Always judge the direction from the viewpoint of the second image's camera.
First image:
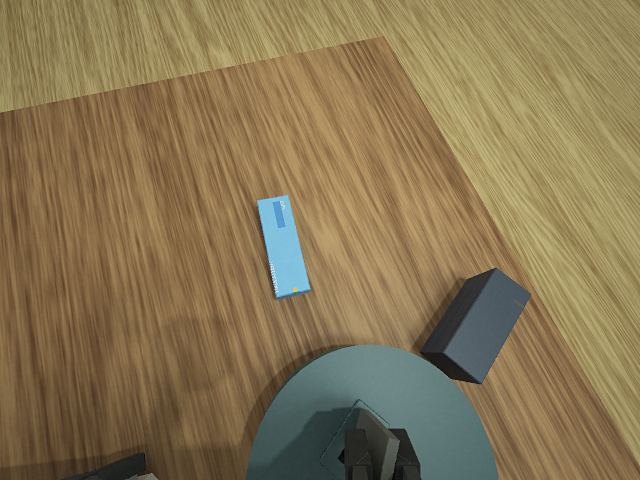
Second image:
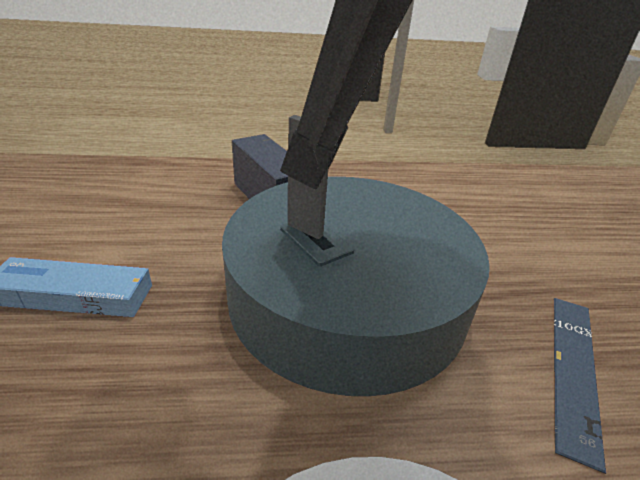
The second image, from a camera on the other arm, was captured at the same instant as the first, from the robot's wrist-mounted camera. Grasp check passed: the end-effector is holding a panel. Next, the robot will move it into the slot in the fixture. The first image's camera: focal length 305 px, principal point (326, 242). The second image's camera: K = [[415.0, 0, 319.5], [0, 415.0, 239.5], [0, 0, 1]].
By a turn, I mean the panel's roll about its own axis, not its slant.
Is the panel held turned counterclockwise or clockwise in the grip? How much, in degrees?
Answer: 17° clockwise

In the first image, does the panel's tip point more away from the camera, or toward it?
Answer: Away
